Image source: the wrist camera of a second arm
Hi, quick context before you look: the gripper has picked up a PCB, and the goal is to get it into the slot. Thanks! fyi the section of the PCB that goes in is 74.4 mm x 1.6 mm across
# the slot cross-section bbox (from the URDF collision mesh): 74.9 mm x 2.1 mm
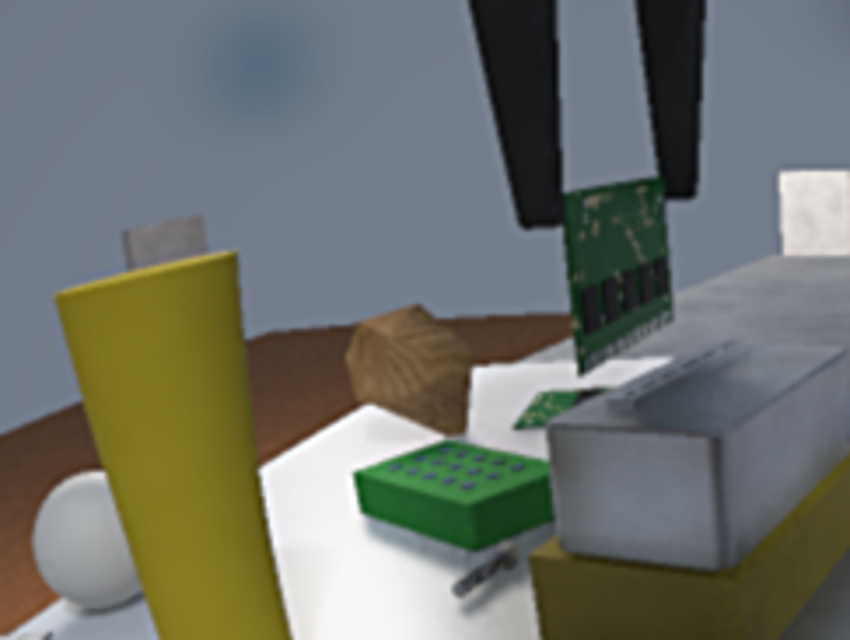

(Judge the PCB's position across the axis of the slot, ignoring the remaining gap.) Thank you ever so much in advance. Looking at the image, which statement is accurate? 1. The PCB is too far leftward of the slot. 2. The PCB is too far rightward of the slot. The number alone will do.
1
